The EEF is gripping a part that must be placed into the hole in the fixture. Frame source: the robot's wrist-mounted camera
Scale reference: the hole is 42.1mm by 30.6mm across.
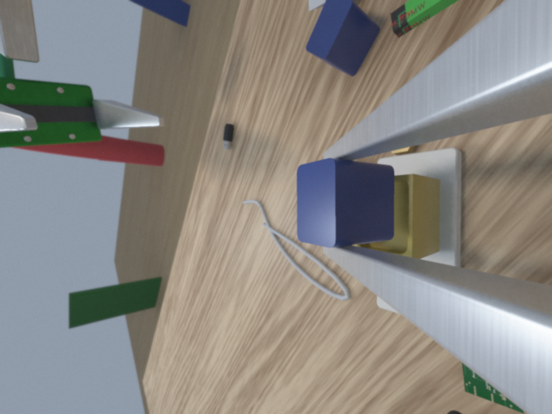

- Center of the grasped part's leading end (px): (371, 203)
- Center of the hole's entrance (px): (380, 216)
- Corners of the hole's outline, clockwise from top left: (357, 183), (407, 179), (406, 255), (357, 248)
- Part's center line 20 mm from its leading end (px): (346, 203)
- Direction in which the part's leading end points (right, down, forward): [0.86, -0.02, 0.51]
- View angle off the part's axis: 38.6°
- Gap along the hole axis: 10 mm
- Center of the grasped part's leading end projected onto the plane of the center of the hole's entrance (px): (379, 203)

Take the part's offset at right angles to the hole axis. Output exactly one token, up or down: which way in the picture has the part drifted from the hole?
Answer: up

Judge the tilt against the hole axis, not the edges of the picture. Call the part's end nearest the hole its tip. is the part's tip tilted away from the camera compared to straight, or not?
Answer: no
